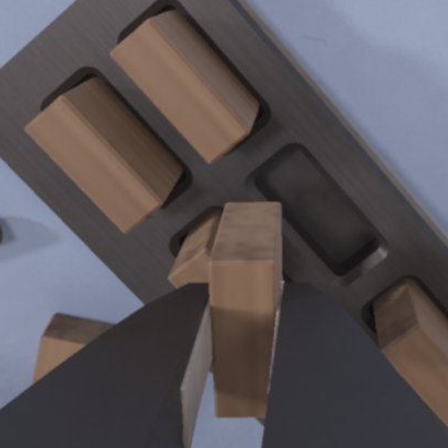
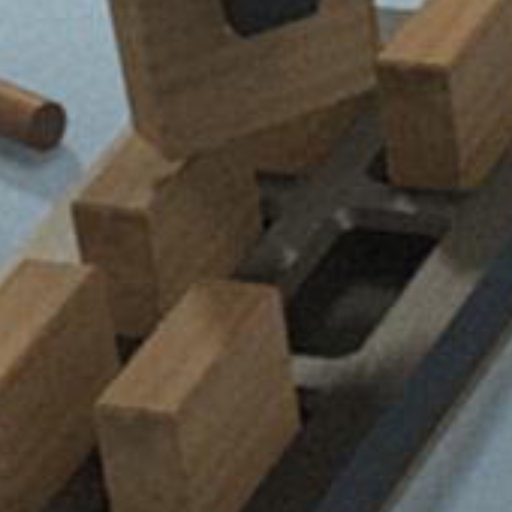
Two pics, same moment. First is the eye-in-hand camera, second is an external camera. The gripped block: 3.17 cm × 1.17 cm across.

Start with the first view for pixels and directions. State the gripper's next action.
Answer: Turn the gripped block 40 degrees anticlockwise, as seen from its rear end. Shift the gripped block 13.2 mm to the right and 4.7 mm nearer to the camera. Then guide it straight in.
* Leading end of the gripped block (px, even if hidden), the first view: [255, 269]
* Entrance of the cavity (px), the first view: [317, 216]
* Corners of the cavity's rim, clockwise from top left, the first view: [249, 183], [295, 147], [384, 249], [339, 283]
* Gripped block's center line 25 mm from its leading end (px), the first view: [245, 335]
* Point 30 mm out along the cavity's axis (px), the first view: [317, 273]
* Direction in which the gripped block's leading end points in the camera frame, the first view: [-0.02, -0.25, 0.97]
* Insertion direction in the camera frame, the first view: [0.00, -0.23, 0.97]
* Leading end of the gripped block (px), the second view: [255, 110]
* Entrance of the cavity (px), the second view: [344, 281]
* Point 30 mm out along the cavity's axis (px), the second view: [314, 85]
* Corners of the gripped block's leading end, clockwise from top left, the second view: [138, 132], [337, 59], [372, 88], [171, 163]
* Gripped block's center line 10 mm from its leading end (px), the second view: [244, 45]
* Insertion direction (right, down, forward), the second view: [0.08, 0.80, 0.59]
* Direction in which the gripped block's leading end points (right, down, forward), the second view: [0.09, 0.78, 0.62]
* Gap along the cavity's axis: 21.7 mm
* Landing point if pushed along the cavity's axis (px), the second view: [278, 249]
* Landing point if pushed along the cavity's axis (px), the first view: [262, 229]
